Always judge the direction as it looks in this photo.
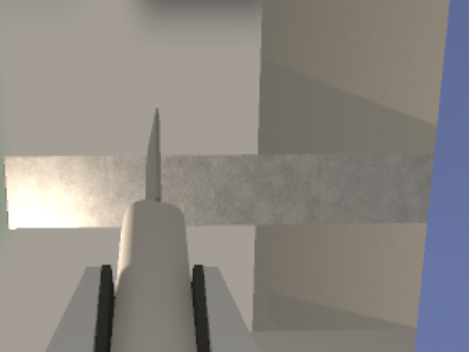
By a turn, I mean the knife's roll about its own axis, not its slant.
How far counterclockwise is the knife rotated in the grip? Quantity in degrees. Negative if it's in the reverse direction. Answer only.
-11
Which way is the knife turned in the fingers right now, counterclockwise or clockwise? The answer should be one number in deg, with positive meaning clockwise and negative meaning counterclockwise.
11
